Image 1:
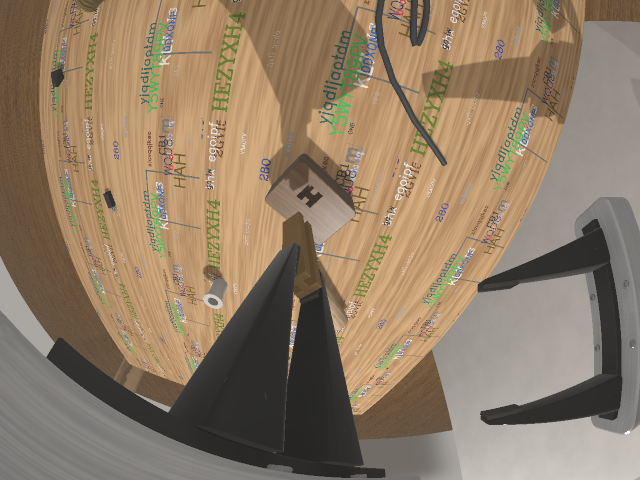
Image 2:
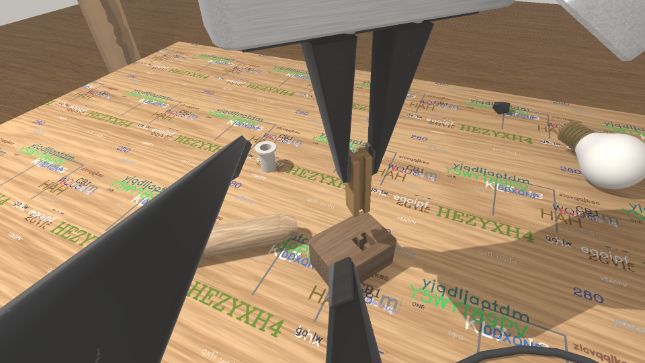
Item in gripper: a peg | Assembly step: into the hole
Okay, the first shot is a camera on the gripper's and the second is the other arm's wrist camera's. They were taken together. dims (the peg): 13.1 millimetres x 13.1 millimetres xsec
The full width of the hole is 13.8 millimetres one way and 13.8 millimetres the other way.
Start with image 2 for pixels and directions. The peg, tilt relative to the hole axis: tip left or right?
right
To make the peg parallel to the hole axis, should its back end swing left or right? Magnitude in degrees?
right, 2°
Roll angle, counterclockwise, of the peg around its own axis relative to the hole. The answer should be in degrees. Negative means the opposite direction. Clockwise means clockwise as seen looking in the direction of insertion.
-11
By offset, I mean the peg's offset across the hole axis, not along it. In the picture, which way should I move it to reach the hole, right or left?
right
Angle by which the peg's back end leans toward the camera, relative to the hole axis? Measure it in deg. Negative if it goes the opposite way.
+8
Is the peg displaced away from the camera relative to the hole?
Yes
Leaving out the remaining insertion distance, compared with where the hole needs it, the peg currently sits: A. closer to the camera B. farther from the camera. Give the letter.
B
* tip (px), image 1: (296, 223)
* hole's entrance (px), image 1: (309, 196)
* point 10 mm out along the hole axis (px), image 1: (308, 201)
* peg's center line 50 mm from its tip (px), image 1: (301, 276)
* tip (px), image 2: (357, 208)
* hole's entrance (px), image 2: (363, 241)
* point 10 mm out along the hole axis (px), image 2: (364, 232)
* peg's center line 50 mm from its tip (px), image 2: (357, 161)
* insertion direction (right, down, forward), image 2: [0.02, 0.75, 0.66]
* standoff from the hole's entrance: 28.5 mm
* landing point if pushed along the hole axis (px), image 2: (356, 233)
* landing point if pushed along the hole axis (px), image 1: (301, 204)
